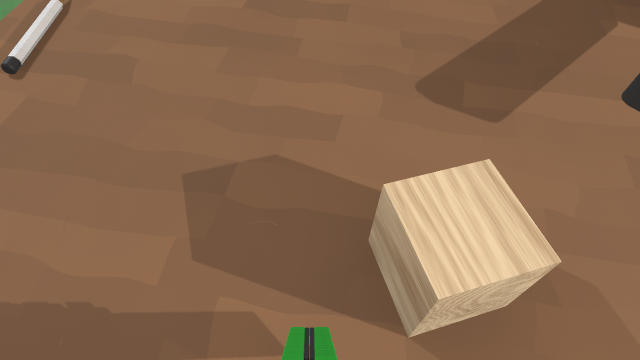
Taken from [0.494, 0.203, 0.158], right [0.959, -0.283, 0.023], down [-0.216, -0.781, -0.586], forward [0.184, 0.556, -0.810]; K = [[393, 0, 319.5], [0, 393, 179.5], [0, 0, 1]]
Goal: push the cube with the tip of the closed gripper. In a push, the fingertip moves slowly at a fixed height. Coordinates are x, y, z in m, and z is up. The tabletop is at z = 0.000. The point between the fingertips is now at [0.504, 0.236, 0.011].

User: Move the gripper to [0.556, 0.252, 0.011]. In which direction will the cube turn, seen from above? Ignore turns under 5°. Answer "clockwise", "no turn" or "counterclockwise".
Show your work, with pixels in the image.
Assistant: The push goes from [309, 346] to [425, 266].
In the image, it goes mostly right.
The center of mass is at [448, 249]. Projected to the push's height, it's at [440, 261].
The push's line passes through the center of mass.
Pushing right, through the center of mass, slides it with almost no turn.
Answer: no turn

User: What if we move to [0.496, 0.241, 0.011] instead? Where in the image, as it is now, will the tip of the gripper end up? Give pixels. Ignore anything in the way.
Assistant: [285, 338]
